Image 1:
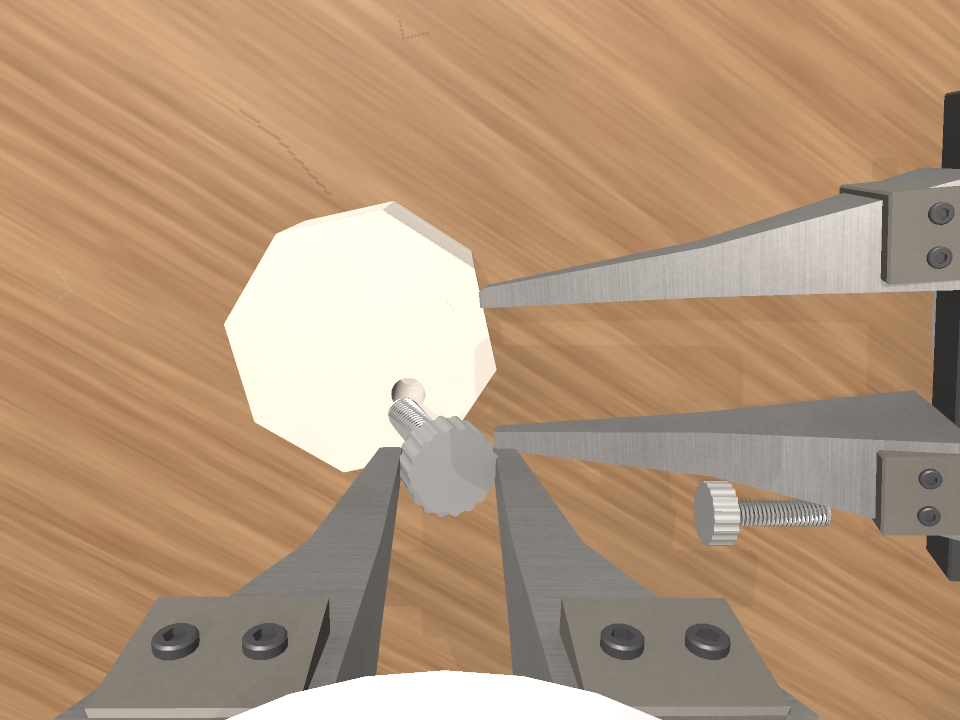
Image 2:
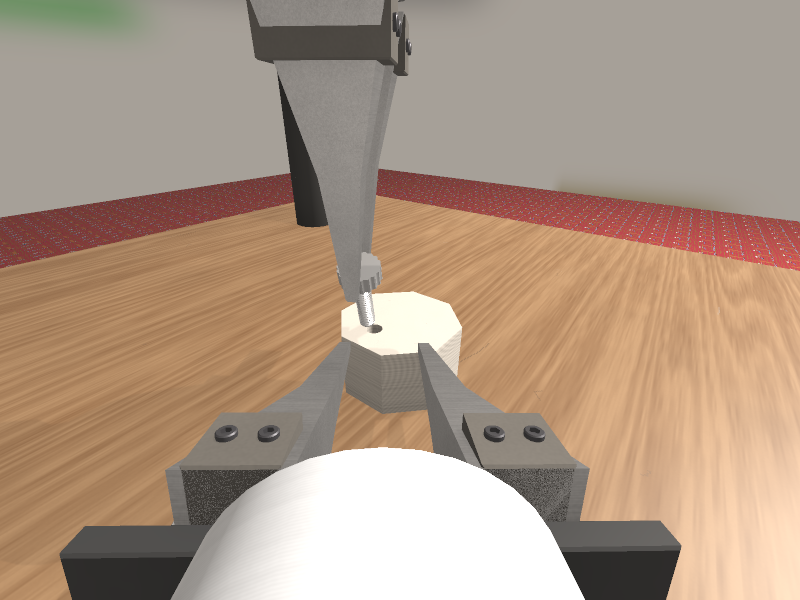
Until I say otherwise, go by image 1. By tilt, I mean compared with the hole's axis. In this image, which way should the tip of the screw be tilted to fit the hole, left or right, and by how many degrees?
Right, 19 degrees
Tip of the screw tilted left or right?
Left
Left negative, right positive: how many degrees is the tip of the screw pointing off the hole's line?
-19°
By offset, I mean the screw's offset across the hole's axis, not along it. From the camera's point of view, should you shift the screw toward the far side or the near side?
The near side
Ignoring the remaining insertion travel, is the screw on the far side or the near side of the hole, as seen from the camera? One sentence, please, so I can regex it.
It is on the far side.
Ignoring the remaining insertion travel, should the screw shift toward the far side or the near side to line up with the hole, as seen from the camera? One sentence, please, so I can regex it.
It should shift toward the near side.
